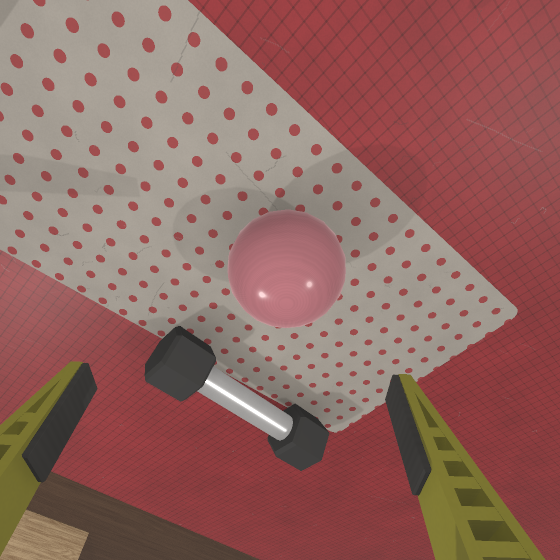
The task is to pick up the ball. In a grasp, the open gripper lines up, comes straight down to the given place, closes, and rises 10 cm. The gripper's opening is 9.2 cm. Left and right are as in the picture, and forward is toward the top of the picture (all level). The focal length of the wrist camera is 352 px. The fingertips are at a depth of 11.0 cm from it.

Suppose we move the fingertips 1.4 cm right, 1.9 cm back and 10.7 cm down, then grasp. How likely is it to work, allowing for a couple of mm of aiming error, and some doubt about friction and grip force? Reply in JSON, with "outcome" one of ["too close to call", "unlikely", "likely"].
{"outcome": "likely"}

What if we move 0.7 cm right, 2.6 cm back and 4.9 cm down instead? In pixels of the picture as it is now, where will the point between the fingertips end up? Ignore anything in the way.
[270, 338]

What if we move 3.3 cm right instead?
[346, 382]

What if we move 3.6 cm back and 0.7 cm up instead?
[245, 467]

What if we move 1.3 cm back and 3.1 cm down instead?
[251, 342]

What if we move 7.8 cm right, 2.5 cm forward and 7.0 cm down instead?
[432, 220]

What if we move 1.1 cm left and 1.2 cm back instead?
[208, 405]

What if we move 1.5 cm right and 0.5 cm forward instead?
[290, 370]
